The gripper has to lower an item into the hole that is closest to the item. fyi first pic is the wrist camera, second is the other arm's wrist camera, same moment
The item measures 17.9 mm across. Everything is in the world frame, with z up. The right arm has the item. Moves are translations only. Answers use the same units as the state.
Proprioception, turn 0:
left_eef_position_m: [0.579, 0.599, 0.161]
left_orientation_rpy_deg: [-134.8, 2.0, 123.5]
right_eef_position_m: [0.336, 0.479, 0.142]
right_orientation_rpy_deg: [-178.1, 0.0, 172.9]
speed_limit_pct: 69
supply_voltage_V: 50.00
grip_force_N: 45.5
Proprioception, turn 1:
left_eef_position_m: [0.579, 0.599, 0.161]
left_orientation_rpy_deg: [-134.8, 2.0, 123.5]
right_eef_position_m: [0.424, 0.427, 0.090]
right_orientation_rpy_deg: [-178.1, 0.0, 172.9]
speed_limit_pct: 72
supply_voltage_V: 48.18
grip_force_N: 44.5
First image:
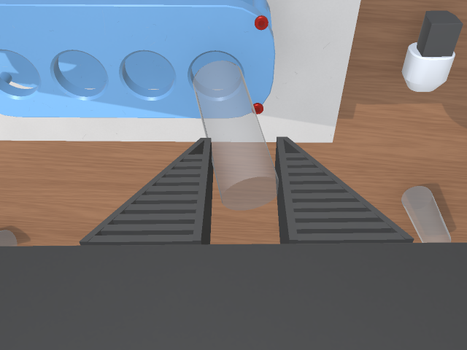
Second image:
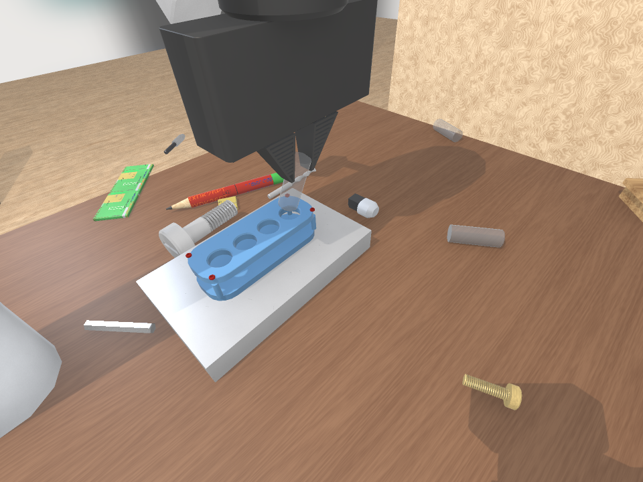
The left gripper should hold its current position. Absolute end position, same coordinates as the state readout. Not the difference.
[0.579, 0.599, 0.161]
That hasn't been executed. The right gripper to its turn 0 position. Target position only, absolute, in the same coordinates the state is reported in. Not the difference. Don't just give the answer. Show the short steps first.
Now at [0.424, 0.427, 0.090]
Move by [-0.088, 0.052, 0.052]
x: 0.424 - 0.088 = 0.336
y: 0.427 + 0.052 = 0.479
z: 0.090 + 0.052 = 0.142
=> [0.336, 0.479, 0.142]
